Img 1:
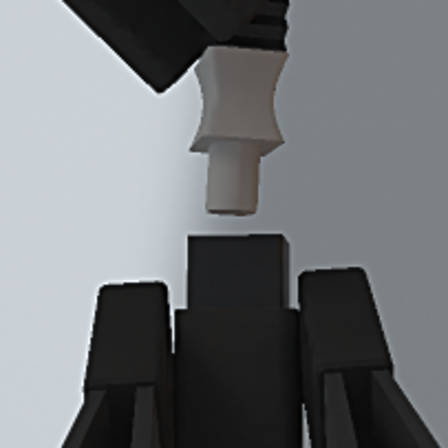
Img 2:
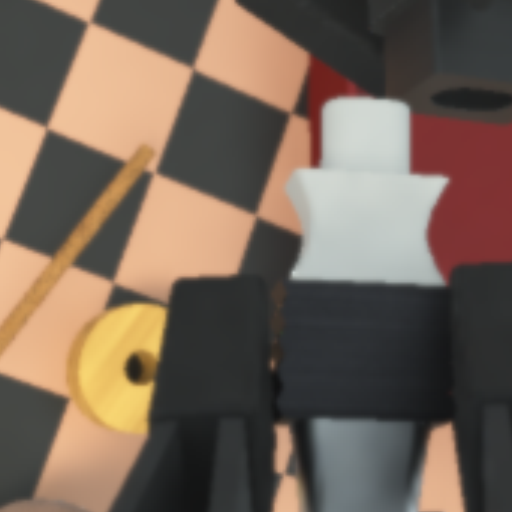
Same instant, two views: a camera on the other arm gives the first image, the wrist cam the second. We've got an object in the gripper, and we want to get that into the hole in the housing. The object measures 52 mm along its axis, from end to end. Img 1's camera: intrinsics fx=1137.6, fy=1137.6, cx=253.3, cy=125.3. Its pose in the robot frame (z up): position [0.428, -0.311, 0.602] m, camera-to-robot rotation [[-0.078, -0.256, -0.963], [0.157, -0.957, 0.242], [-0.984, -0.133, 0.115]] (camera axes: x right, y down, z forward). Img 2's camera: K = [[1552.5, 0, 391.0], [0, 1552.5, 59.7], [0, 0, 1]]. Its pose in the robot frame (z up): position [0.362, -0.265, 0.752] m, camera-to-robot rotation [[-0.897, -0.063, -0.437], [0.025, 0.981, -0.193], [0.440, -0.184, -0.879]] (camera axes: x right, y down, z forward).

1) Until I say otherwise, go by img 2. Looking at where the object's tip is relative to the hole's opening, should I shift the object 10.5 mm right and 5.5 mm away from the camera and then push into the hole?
Not yet. Swing the object's tail end 3 degrees right and 3 degrees towards the camera, pivoting on its tip. Roll it 15 degrees clockwise, as seen from its tail end. Then make that move, and guide it straight in.

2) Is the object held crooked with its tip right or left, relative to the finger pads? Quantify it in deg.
right, 4 degrees

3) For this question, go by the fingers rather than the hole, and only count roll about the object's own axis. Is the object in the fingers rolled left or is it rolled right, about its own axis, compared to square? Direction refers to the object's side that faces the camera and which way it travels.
right

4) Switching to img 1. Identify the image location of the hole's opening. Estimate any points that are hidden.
(240, 240)

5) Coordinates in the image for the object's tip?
(230, 212)

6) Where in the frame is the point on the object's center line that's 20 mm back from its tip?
(240, 44)

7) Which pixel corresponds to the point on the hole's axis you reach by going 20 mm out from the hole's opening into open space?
(240, 84)

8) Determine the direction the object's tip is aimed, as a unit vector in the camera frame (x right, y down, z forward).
[-0.05, 0.98, -0.16]

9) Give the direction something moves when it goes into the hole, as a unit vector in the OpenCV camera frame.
[0.00, 0.98, -0.19]

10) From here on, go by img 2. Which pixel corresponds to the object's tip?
(366, 106)

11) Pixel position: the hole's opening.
(473, 100)

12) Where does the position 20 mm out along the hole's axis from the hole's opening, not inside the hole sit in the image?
(484, 298)

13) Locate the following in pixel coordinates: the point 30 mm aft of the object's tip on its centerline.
(360, 425)

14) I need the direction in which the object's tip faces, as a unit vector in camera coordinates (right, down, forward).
[0.01, -0.95, 0.31]

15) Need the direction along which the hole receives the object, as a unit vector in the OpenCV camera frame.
[-0.03, -0.93, 0.36]

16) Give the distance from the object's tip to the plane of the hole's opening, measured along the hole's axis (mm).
2.1 mm

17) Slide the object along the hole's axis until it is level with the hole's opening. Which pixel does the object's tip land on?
(366, 85)

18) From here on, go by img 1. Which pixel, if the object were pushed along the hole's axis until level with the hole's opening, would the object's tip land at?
(230, 230)
